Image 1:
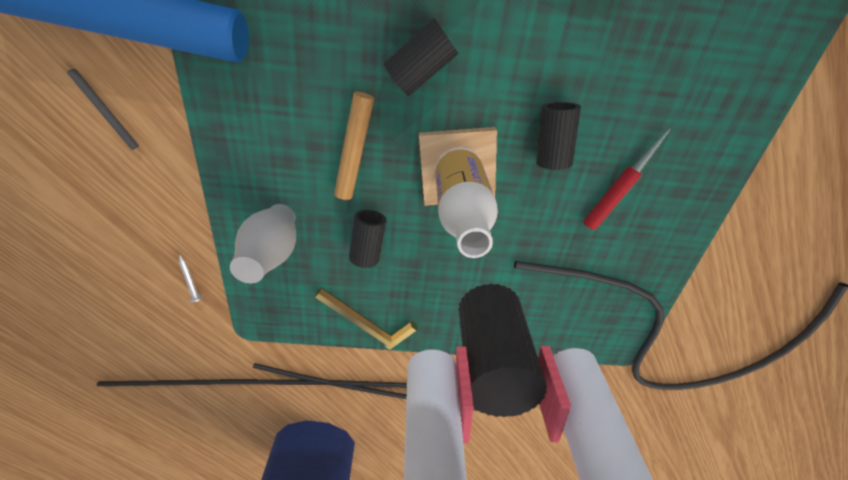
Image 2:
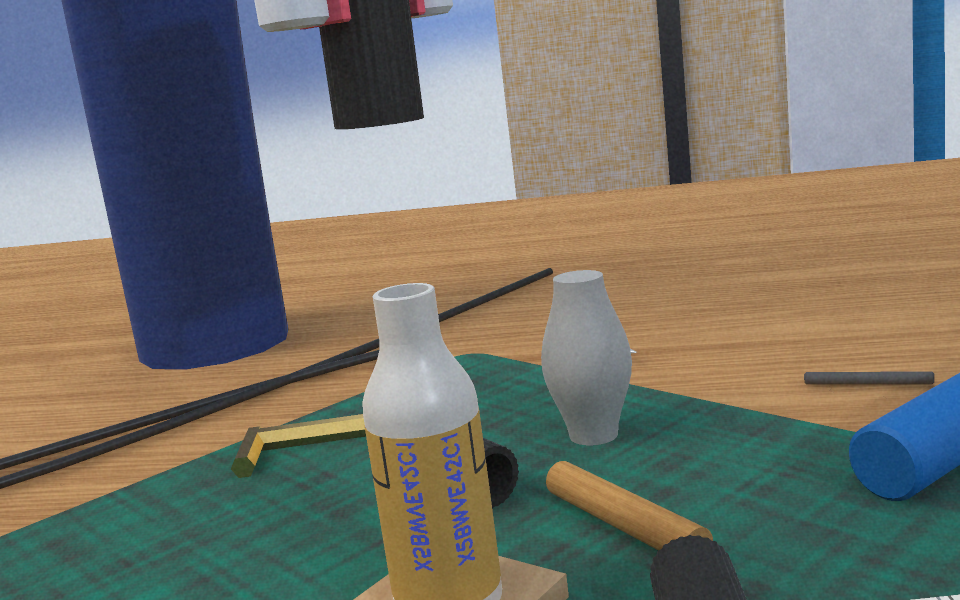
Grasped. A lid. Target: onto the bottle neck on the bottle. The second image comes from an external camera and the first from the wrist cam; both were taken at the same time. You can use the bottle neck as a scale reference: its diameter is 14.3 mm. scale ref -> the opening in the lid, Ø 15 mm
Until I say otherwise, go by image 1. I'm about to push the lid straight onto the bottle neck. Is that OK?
Yes. It's lined up and straight, so guide it straight on.
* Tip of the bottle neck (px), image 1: (475, 243)
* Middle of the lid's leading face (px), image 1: (489, 307)
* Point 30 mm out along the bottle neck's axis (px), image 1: (485, 291)
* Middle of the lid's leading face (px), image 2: (379, 123)
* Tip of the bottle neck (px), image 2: (403, 291)
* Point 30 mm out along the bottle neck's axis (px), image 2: (384, 160)
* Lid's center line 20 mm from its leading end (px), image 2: (366, 29)
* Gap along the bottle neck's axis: 38 mm
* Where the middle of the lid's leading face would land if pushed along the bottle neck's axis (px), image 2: (404, 291)
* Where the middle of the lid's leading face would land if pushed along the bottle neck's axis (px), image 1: (474, 243)
